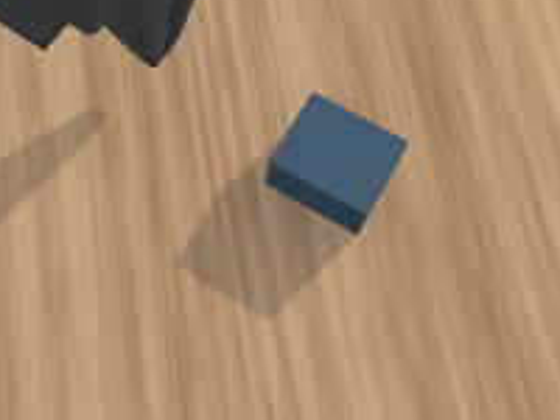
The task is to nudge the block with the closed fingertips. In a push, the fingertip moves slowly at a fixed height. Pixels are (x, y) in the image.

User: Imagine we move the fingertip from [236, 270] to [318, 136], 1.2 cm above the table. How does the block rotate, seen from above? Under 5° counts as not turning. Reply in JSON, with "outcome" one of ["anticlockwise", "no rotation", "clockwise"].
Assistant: {"outcome": "clockwise"}
